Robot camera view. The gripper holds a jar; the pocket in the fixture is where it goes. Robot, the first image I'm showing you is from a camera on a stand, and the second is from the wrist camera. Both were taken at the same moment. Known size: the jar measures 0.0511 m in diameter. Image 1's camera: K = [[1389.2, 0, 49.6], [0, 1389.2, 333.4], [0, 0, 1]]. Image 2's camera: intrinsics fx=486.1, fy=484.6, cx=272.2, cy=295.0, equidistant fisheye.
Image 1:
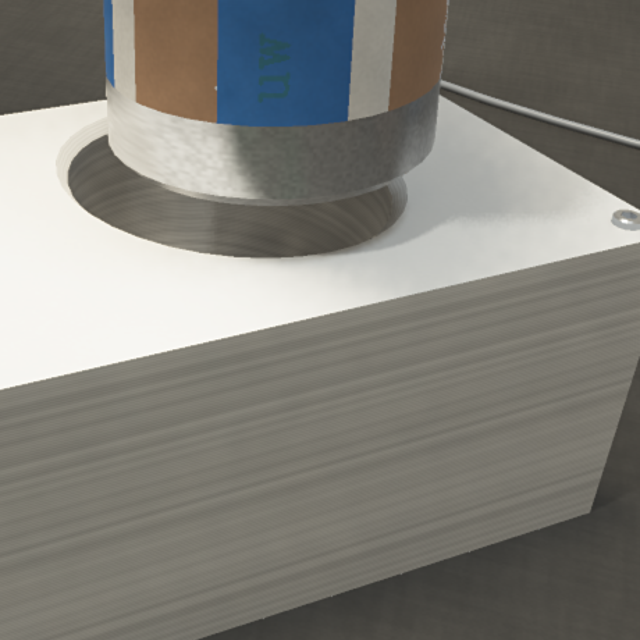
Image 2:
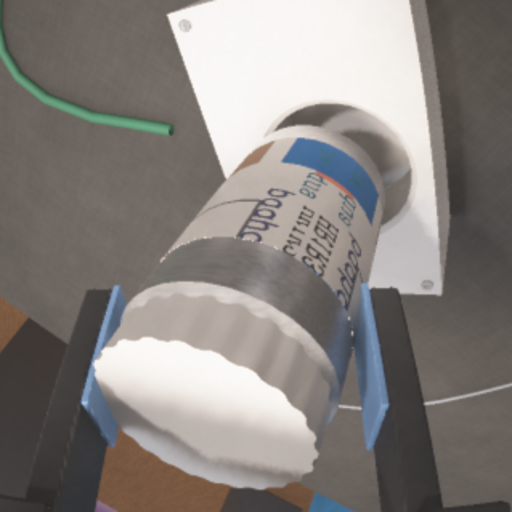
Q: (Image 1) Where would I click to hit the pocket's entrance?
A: [230, 172]

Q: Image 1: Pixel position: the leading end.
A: [268, 142]

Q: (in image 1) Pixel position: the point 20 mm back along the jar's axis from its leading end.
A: [272, 20]

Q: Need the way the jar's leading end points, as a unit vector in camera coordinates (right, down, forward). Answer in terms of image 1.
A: [0.05, 0.86, 0.51]

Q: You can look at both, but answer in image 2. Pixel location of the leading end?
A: [312, 192]

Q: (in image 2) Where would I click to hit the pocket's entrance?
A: [335, 175]

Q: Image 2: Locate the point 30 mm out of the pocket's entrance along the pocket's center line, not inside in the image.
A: [312, 222]

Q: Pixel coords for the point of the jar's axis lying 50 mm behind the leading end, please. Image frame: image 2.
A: [270, 277]

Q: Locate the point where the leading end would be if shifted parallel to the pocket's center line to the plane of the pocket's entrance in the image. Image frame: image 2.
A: [318, 180]

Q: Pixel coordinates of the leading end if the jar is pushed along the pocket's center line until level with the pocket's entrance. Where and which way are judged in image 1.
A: [262, 188]

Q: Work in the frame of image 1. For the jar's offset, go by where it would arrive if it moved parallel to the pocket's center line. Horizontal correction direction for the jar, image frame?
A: left

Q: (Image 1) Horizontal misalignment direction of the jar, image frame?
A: right

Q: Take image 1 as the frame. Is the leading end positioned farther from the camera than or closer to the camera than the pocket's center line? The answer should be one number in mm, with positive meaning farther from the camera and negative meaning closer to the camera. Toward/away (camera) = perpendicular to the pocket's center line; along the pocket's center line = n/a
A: -4.5

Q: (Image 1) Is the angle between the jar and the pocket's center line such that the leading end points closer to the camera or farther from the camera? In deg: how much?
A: Closer, 0.9 degrees

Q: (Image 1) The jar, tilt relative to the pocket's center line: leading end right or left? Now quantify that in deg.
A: Right, 5.4 degrees

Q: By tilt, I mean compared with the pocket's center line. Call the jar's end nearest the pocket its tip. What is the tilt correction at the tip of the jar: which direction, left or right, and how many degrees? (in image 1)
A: Left, 5.4°

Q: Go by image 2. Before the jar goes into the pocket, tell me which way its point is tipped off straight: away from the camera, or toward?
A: Away

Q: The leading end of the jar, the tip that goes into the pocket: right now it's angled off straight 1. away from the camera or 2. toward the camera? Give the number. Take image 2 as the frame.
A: 1
